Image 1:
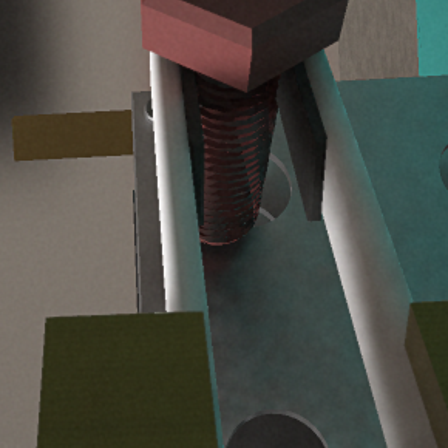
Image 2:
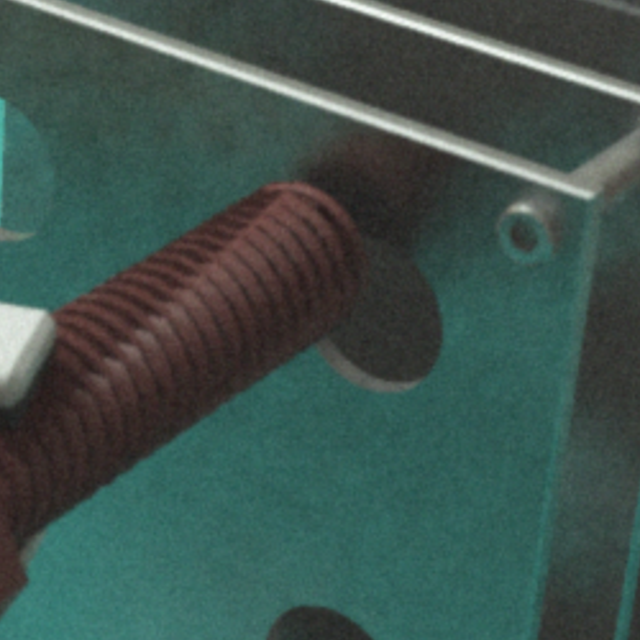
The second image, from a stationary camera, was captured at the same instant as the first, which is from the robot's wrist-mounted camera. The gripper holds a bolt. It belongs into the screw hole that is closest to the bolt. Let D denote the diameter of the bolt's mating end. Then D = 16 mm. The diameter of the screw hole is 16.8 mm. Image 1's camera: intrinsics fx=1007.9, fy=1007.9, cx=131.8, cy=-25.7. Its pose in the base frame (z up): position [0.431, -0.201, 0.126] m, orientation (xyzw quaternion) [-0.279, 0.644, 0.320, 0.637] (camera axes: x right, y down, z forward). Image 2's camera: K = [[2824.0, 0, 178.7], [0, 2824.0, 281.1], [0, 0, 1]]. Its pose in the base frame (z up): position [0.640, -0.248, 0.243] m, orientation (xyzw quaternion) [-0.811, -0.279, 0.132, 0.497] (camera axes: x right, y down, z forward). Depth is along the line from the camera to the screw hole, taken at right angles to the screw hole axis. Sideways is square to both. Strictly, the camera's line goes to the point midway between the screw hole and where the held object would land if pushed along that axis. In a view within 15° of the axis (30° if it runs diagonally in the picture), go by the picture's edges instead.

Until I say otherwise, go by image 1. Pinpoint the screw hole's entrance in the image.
[245, 185]

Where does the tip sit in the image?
[215, 205]

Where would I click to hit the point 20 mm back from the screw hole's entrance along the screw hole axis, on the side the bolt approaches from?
[250, 128]

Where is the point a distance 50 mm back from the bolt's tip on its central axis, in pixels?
[230, 43]

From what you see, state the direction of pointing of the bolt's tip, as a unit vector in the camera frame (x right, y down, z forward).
[0.02, 0.63, 0.78]

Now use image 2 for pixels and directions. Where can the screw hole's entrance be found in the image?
[369, 313]

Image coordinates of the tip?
[305, 253]

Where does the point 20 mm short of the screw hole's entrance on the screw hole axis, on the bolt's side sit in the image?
[256, 390]

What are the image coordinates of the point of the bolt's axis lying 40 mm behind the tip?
[47, 418]

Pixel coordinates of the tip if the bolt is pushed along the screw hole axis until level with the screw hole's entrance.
[327, 240]

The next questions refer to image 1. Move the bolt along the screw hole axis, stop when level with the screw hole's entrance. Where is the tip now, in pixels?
[214, 215]

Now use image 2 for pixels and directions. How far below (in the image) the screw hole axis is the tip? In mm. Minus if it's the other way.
-8

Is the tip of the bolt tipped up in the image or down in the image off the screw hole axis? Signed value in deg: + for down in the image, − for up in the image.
-0.4

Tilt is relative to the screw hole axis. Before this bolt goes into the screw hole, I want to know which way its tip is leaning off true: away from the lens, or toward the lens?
Toward the lens
